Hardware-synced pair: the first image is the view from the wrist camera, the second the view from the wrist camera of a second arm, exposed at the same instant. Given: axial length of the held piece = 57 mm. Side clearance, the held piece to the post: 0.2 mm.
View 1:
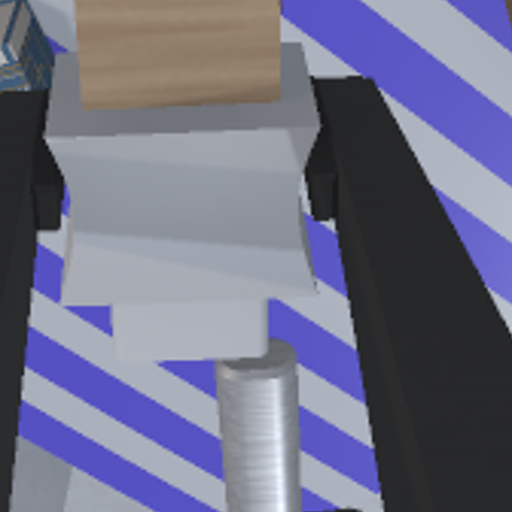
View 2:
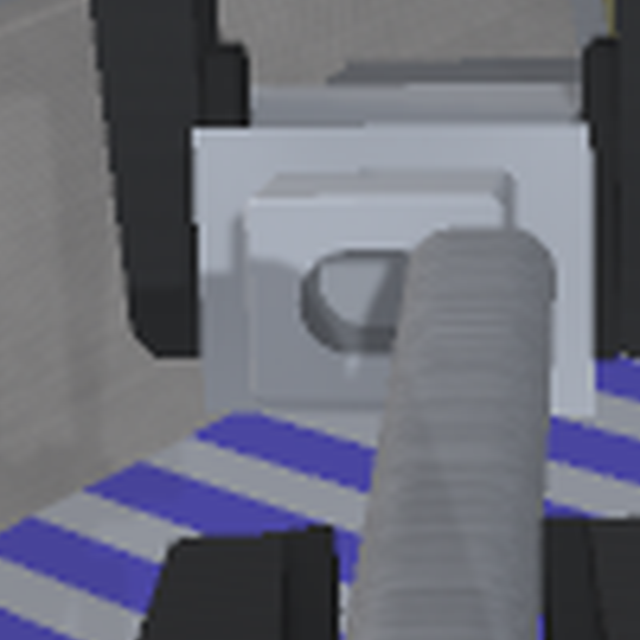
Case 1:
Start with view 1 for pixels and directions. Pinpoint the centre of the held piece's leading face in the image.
(189, 325)
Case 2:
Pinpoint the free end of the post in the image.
(255, 354)
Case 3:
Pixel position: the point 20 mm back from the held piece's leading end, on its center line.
(182, 135)
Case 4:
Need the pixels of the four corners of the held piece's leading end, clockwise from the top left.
(116, 294), (260, 288), (268, 358), (114, 364)
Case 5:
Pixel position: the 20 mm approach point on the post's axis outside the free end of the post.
(244, 189)
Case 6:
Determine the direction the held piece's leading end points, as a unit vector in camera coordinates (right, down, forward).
[0.07, 0.91, 0.40]
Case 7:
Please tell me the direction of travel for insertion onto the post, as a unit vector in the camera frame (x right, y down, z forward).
[0.12, 0.82, 0.55]
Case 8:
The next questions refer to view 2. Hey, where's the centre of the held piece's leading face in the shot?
(374, 302)
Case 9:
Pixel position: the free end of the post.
(482, 270)
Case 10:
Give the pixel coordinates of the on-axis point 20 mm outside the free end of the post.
(495, 142)
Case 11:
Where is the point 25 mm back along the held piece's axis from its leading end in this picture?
(427, 216)
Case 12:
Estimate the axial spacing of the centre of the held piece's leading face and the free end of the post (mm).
1.9
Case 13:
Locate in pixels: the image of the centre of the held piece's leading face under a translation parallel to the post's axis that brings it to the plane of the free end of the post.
(372, 316)
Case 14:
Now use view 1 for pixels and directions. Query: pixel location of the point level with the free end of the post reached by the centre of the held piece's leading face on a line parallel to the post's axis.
(191, 339)
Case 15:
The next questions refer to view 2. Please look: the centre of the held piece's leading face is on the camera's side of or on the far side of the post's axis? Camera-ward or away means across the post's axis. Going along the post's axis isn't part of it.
Far side
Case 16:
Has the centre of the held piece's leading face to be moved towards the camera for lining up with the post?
Yes
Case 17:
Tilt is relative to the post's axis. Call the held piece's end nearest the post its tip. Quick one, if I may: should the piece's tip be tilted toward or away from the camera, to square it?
Away
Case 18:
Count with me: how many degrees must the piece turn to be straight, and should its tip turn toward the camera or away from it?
9 degrees, away from the camera.
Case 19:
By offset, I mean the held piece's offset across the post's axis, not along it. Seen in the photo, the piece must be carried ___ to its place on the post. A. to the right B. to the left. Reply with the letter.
A
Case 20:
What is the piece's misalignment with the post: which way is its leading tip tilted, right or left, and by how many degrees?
Left, 5 degrees
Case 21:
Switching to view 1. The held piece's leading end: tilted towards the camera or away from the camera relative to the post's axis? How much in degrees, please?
10° towards
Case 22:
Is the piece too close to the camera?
No.
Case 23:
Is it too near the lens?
No
